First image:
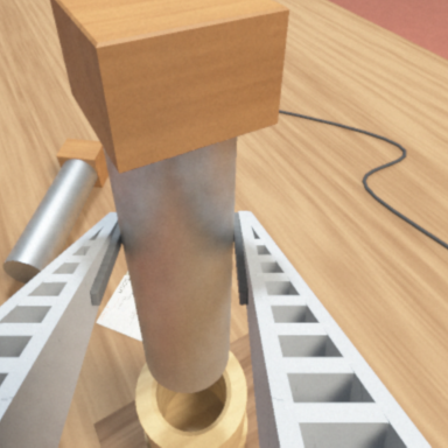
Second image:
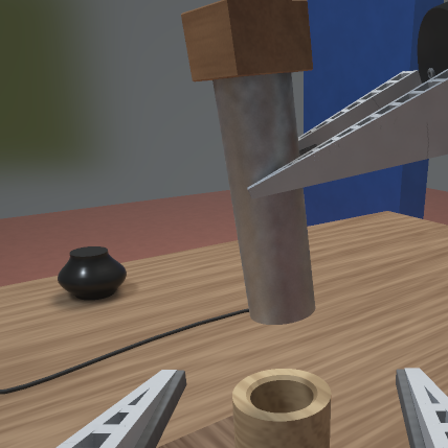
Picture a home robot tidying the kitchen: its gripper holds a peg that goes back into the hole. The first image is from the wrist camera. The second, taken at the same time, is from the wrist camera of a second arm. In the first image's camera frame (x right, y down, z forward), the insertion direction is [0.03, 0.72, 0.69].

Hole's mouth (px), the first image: (191, 389)
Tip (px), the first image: (187, 349)
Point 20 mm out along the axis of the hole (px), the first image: (188, 372)
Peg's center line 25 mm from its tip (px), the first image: (184, 310)
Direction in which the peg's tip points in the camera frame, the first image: [0.02, 0.79, 0.61]
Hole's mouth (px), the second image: (282, 392)
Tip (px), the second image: (282, 310)
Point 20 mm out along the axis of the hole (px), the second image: (281, 357)
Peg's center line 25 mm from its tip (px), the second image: (276, 260)
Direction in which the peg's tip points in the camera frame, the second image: [0.09, 0.91, 0.41]
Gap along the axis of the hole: 45 mm
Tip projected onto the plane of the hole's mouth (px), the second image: (283, 391)
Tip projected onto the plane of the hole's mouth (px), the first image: (193, 392)

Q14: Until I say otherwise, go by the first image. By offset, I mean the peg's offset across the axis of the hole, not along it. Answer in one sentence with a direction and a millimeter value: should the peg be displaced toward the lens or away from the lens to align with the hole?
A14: It should be displaced 1 mm away from the lens.

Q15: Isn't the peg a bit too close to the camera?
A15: Yes

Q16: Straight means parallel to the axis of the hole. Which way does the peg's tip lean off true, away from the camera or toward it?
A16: Toward

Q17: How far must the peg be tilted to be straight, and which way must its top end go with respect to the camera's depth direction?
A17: 5.9 degrees, top end toward the camera

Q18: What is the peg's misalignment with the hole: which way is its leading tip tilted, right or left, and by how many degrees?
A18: Left, 1.7 degrees

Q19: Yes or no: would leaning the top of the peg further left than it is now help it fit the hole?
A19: yes
